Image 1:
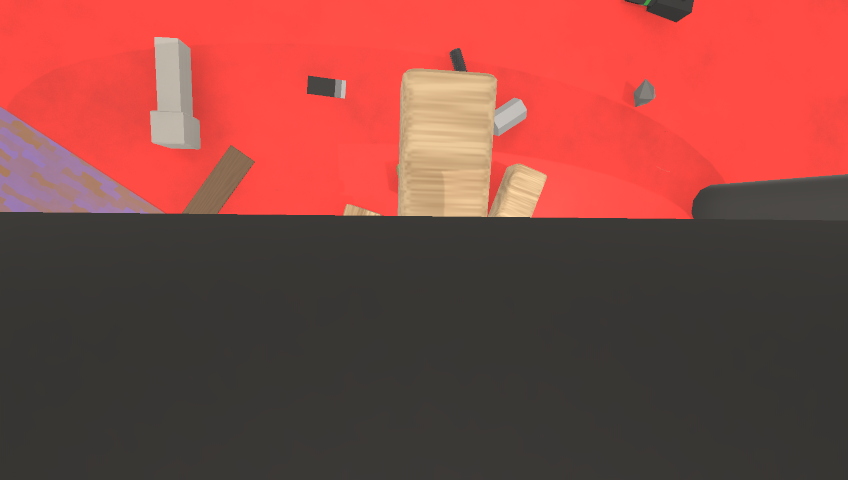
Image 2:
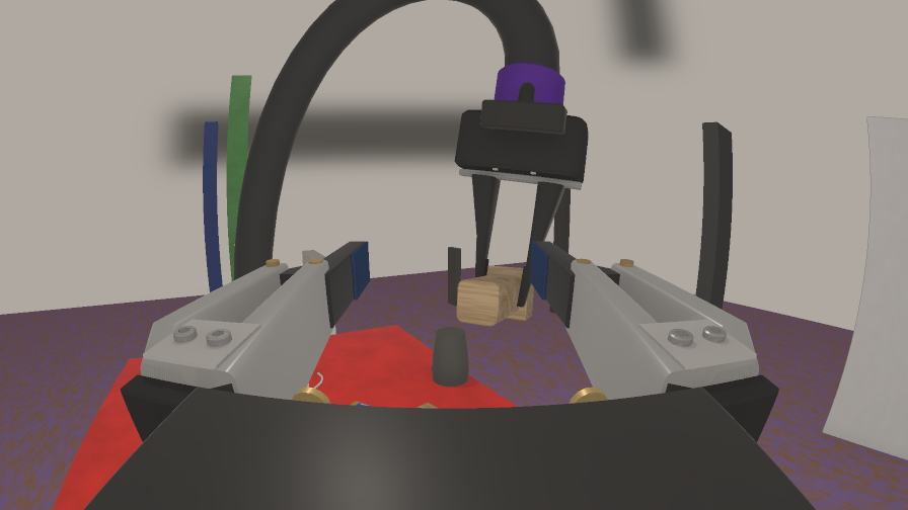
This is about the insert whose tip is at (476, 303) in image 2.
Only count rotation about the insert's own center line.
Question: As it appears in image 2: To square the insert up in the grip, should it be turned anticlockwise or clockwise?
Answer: clockwise

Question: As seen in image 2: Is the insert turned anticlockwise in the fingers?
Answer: yes

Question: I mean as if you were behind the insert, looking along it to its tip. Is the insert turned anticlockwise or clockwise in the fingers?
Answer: clockwise

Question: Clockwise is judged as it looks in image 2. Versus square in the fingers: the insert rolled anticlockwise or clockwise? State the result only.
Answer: anticlockwise
